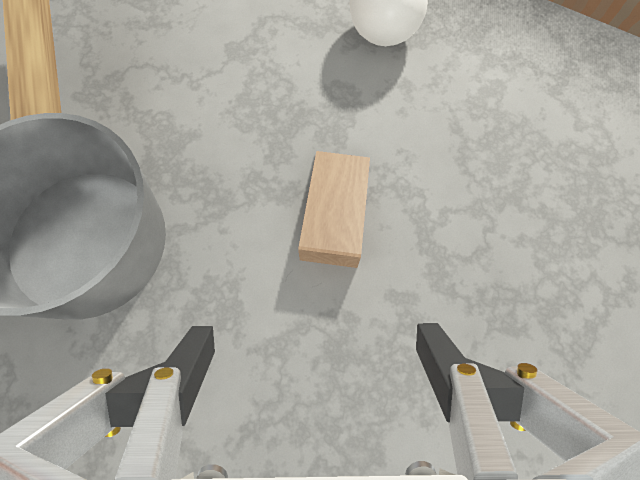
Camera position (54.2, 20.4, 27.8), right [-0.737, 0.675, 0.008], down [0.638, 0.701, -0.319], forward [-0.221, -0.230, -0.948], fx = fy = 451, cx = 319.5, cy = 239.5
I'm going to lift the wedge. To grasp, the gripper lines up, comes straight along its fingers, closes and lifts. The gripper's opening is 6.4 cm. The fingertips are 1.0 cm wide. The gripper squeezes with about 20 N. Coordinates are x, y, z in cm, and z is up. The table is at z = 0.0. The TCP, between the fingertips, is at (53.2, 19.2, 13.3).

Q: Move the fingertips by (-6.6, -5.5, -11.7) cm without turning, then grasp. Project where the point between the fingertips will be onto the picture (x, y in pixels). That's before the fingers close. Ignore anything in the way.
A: (335, 220)

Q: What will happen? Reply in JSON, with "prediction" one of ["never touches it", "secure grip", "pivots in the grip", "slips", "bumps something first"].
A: {"prediction": "secure grip"}
